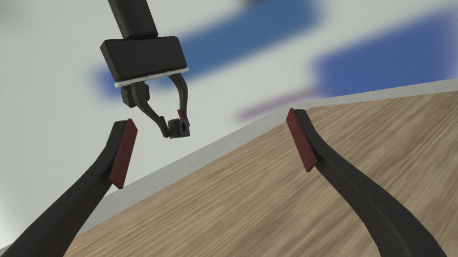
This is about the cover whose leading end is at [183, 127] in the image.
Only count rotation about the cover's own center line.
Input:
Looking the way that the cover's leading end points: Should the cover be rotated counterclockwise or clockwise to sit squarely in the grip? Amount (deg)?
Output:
19.1 degrees clockwise
